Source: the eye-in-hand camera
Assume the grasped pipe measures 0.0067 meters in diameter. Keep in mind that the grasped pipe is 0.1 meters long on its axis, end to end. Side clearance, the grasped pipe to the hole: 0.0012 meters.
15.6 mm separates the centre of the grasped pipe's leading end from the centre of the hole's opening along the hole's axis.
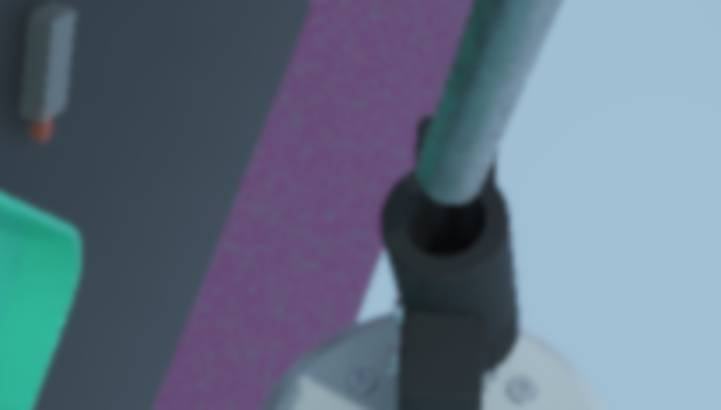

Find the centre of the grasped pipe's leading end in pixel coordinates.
(450, 172)
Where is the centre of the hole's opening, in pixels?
(444, 218)
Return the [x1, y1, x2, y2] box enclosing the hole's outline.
[402, 180, 486, 257]
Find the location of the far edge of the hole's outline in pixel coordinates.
(438, 181)
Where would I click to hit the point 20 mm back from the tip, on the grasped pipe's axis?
(486, 80)
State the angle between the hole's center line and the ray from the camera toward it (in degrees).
24
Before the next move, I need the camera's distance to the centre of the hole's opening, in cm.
18.4 cm
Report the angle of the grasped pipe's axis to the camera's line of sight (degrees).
25
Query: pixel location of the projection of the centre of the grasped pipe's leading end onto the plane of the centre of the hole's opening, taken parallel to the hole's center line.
(460, 234)
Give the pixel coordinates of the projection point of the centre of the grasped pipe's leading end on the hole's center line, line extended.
(432, 155)
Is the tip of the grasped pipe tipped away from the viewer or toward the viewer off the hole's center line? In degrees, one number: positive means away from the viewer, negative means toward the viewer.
3
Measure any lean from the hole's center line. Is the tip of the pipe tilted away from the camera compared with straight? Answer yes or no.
yes
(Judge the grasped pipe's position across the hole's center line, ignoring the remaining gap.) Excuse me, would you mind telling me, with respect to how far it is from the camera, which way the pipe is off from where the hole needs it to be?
Too near the camera
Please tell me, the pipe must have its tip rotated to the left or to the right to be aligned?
To the right.
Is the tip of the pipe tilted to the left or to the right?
The tip is tilted to the left.
